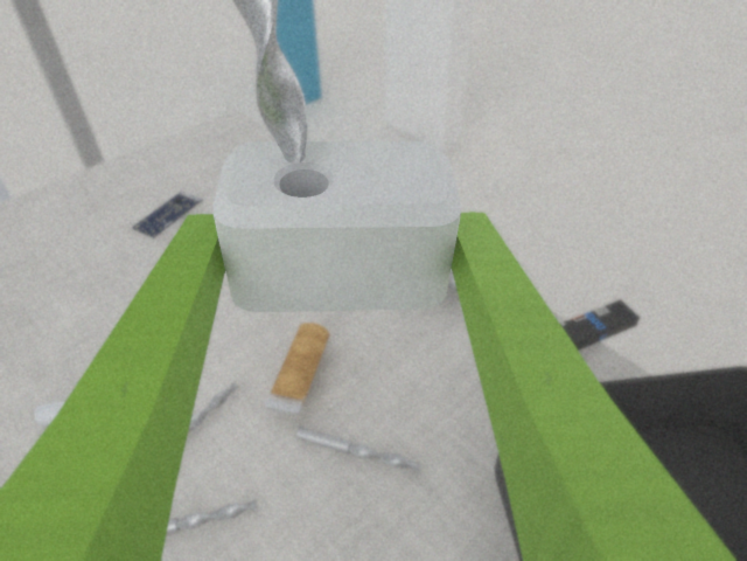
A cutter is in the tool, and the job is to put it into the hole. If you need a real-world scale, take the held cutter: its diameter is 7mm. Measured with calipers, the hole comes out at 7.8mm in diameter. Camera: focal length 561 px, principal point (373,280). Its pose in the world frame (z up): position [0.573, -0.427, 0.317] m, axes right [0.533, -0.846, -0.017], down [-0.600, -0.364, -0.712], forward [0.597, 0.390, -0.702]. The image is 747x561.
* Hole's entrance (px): (303,179)
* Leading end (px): (294,156)
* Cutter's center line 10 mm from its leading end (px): (278,90)
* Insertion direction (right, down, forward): [-0.03, 0.70, 0.71]
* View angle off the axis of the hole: 55°
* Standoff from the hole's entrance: 0.0029 m
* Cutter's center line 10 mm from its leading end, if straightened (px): (289,95)
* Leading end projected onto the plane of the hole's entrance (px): (295,172)
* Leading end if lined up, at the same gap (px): (302,163)
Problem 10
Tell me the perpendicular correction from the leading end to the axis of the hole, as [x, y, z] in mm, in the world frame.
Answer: [-0.8, -2.2, -0.1]
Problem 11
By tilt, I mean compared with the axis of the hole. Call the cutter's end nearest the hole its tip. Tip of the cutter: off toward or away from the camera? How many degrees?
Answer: Toward, 15°
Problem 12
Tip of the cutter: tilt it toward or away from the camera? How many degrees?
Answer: Away, 15°
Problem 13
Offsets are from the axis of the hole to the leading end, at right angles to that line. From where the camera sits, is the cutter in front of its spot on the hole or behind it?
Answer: behind
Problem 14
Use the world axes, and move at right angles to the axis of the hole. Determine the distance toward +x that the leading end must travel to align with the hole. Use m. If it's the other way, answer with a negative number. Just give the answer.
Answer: -0.0008
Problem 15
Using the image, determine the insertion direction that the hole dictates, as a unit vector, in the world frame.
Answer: [-0.01, 0.05, -1.00]
